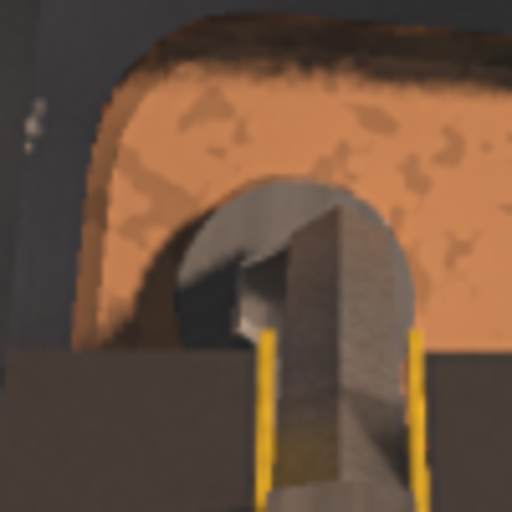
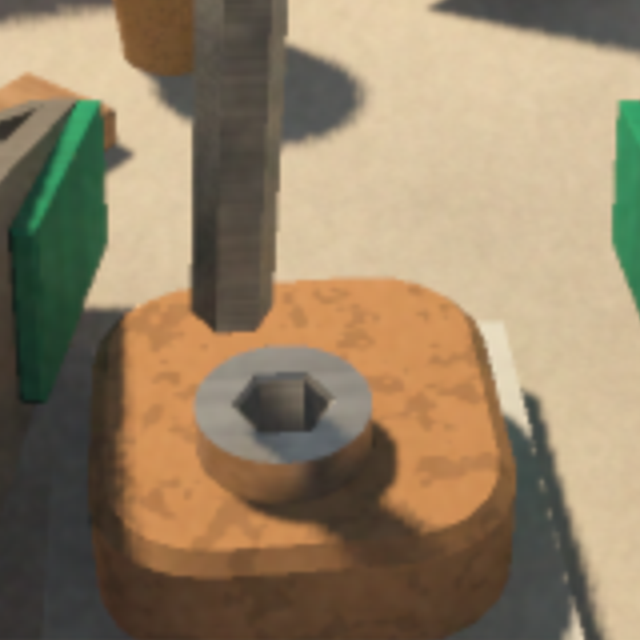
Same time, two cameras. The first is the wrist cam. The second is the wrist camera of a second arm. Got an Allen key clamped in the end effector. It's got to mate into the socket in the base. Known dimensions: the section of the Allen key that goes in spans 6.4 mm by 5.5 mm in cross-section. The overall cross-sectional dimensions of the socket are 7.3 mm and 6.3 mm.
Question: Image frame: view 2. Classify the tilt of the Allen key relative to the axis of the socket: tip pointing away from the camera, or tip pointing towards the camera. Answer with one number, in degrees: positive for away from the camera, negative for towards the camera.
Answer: 3

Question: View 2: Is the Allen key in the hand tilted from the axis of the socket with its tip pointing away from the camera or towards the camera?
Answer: away

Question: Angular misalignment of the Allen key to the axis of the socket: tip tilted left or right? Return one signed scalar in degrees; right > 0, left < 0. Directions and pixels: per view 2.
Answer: -4

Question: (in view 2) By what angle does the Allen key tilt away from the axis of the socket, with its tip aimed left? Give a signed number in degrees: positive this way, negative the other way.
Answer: 4

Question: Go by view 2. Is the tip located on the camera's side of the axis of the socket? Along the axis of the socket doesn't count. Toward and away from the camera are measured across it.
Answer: no

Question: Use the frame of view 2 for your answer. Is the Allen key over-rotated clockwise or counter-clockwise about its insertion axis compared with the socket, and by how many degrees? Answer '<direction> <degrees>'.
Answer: counter-clockwise 5

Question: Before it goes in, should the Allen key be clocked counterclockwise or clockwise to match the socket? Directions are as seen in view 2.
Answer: clockwise
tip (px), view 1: (340, 261)
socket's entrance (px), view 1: (295, 305)
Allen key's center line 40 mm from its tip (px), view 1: (340, 439)
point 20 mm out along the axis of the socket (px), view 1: (313, 361)
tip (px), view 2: (231, 312)
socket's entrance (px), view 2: (283, 402)
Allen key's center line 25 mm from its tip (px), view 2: (240, 37)
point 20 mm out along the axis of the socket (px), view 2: (276, 192)
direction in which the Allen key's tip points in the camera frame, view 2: [-0.07, 0.79, 0.61]
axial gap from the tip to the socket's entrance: 7.8 mm
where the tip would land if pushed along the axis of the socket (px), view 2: (235, 389)
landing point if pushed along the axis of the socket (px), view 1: (332, 243)
